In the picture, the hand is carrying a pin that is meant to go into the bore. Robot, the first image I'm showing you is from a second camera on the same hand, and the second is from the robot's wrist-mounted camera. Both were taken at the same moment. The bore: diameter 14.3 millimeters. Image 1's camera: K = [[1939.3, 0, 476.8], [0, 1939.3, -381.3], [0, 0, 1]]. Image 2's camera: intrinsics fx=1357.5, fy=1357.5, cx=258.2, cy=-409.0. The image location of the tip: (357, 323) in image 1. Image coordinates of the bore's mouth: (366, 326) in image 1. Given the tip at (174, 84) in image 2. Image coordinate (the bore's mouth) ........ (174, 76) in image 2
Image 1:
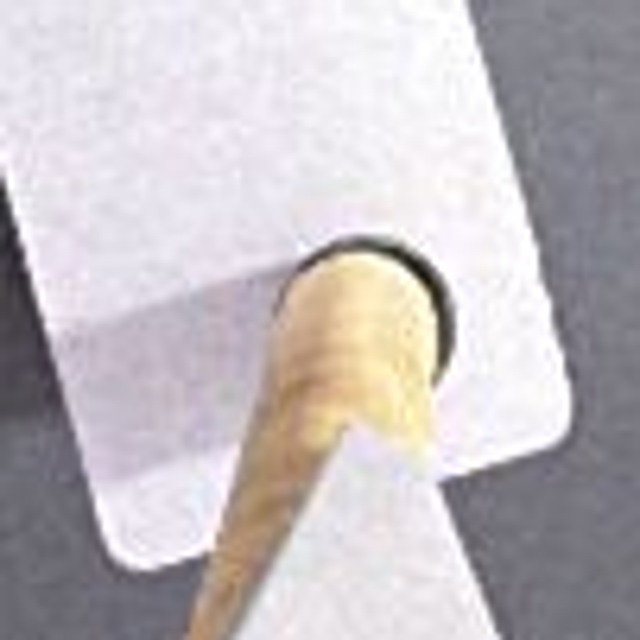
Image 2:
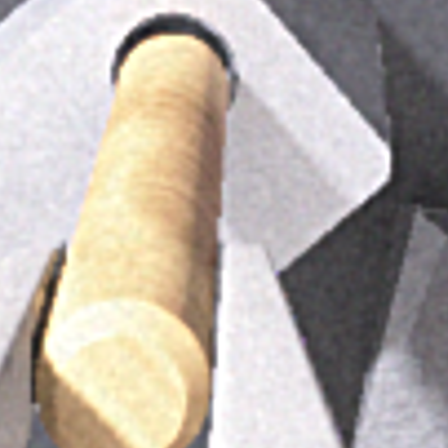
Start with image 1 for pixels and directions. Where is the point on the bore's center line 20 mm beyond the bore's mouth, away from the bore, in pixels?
(360, 406)
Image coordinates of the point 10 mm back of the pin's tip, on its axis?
(350, 367)
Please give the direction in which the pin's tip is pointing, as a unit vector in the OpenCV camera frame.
[0.00, 0.00, 1.00]
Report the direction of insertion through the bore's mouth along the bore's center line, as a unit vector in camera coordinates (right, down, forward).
[-0.04, 0.05, 1.00]
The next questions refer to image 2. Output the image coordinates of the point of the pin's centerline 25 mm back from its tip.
(159, 168)
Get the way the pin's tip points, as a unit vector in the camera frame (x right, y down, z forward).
[0.00, 0.00, 1.00]
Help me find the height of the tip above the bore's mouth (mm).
0.5
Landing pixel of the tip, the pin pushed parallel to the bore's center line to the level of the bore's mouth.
(174, 82)
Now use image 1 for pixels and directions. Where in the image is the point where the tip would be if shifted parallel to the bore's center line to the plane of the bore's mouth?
(357, 322)
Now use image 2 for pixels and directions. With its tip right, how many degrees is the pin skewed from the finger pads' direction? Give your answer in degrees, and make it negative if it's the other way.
0
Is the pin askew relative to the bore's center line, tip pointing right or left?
left
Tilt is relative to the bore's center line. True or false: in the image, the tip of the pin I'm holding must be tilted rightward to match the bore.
True
